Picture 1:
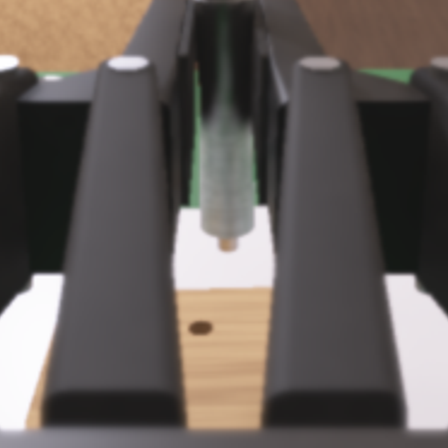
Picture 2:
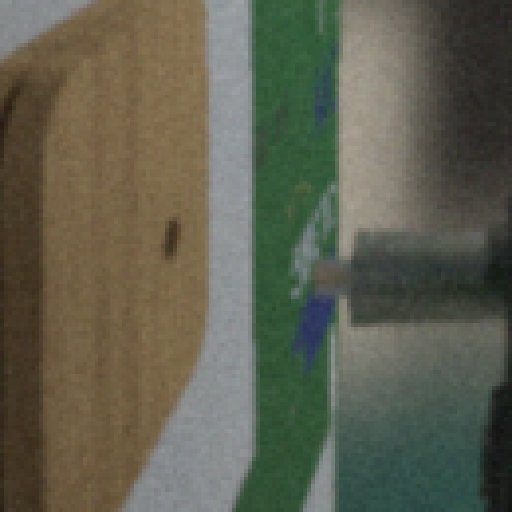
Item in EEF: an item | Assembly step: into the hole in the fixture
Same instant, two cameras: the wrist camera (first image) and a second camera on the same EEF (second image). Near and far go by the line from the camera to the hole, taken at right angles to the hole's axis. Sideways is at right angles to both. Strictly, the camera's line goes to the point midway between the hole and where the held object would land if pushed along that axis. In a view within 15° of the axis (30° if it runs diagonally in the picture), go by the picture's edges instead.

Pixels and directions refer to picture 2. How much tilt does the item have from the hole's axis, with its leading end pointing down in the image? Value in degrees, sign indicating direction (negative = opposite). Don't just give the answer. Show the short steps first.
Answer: Leading end at (316, 277)
10 mm back along its center line: (402, 277)
If it were straight, that would be at (402, 275)
The difference has a component of 1.5 px down in the image
At about 9.73 px/mm, that's 1.5 / 9.73 = 0.2 mm
Its back end leans asin(0.2 / 10) = 1° that way, so its leading end points up in the image
Answer: -1
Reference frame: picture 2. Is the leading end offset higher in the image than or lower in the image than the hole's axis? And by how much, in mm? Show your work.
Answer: Leading end at (316, 277), hole at (171, 240)
Gap along the axis ≈ 16.0 mm
Pushed straight in, it lands at (177, 280)
Its miss has a component of 40.3 px down in the image
Scale that way ≈ 9.88 px/mm
Offset = 40.3 / 9.88 = 4.1 mm
Answer: 4.1 mm lower
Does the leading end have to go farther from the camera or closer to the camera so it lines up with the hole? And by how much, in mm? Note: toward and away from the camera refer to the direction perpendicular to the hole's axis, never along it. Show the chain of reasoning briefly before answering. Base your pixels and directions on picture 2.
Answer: Picture 2: leading end at (316, 277), hole at (171, 240)
Picture 1: leading end at (228, 246), hole at (200, 328)
Let g be the gap along the axis, d the offset away from picture 2's camera, and s the offset downward in picture 2
s ≈ 4.1 mm
In picture 2 it looks 16.5 mm out along the axis: 0.95 g + 0.31 d = 16.5
In picture 1 it looks 5.7 mm across the axis (right is positive): 0.51 d + 0.86 s = 5.7
Solving: g = 16.0 mm, d = 4.3 mm
Answer: 4.3 mm closer
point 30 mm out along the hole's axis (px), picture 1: (193, 183)
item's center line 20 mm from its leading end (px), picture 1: (226, 147)
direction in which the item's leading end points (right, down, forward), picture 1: [0.02, 0.94, 0.33]
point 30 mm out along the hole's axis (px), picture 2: (434, 235)
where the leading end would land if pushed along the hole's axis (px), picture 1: (230, 321)
